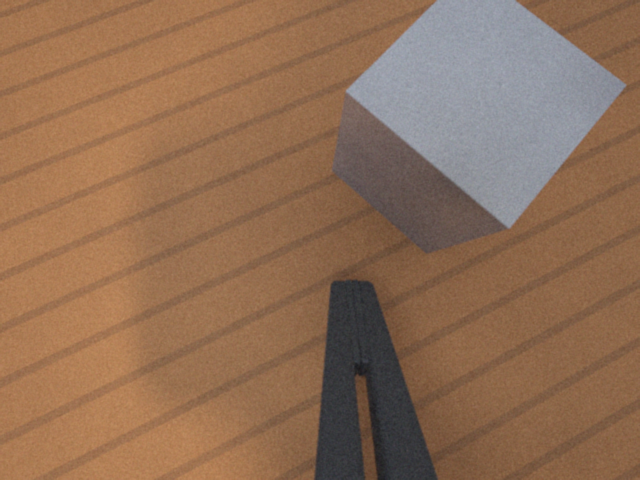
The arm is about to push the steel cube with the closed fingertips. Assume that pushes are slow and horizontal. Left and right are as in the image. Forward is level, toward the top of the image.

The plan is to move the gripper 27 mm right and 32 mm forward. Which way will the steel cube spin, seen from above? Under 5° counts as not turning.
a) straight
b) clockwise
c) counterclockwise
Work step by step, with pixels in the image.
The push goes from [350, 287] to [424, 198].
In the image, it goes mostly up.
The center of mass is at [444, 138]. Projected to the push's height, it's at [426, 158].
The push's line passes right of the center of mass.
Pushing up, right of the center of mass, turns it counterclockwise.
Answer: c

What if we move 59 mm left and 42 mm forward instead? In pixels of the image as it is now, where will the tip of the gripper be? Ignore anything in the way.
[184, 169]
